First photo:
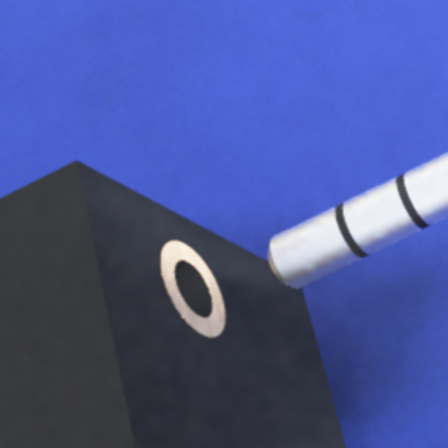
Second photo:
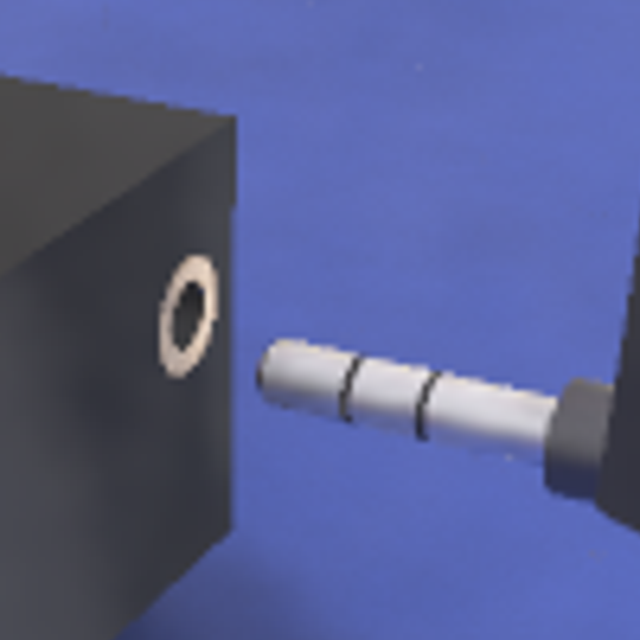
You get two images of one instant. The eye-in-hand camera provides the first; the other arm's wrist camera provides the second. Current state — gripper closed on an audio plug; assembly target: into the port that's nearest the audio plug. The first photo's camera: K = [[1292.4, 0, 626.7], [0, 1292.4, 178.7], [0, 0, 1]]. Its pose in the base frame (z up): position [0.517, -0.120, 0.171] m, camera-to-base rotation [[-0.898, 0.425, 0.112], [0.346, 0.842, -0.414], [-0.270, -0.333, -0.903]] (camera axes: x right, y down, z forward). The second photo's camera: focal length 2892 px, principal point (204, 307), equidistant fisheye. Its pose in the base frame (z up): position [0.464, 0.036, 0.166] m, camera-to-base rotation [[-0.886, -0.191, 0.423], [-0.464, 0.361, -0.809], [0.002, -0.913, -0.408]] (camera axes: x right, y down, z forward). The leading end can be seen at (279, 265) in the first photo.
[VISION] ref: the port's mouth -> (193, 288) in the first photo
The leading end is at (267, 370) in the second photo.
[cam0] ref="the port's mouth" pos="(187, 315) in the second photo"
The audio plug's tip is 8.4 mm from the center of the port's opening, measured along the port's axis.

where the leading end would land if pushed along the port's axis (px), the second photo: (187, 352)
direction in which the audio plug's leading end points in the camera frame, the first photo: [-0.90, 0.42, 0.11]
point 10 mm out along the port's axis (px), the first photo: (273, 250)
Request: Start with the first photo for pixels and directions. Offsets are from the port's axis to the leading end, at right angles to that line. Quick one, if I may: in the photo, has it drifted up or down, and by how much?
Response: Down, 2 mm
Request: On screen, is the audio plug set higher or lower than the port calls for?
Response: lower
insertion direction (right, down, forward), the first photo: [-0.90, 0.42, 0.11]
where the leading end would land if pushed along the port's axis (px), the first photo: (213, 297)
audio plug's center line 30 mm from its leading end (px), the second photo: (565, 436)
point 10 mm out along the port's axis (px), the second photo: (282, 336)
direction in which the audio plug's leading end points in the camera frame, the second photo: [-0.89, -0.19, 0.42]
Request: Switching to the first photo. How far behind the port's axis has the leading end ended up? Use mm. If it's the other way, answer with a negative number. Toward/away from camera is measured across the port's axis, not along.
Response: 3
